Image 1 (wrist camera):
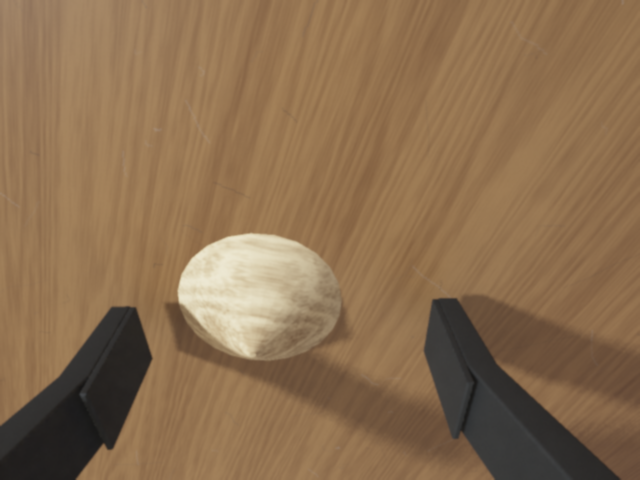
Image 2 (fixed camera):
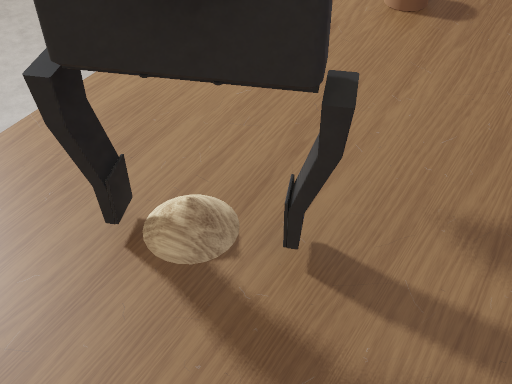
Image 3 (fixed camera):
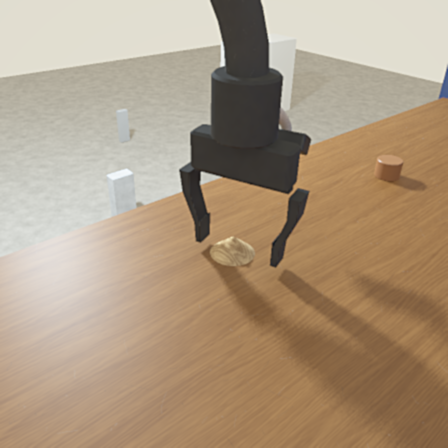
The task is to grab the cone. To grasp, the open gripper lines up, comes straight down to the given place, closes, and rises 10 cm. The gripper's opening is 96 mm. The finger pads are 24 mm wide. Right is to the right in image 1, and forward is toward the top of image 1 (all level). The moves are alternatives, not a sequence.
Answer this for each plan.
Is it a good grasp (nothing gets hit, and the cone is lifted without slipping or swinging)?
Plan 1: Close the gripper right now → No
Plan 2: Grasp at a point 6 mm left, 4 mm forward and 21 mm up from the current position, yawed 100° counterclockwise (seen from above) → No
